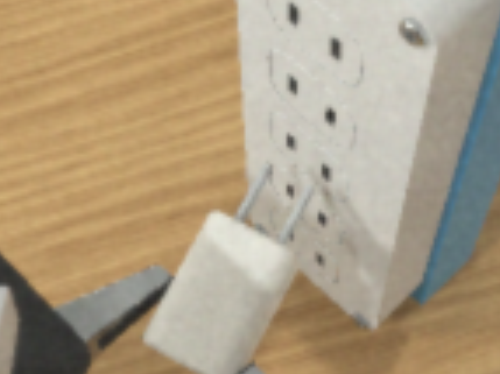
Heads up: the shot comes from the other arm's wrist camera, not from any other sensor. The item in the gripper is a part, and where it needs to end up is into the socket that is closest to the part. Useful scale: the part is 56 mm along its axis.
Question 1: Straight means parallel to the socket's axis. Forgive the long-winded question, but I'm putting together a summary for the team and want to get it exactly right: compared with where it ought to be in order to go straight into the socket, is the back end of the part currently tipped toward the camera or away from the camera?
Away
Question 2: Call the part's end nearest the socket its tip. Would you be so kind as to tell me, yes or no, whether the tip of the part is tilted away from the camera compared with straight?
No
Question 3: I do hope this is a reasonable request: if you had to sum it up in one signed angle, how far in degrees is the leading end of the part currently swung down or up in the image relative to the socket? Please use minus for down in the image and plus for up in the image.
+18°
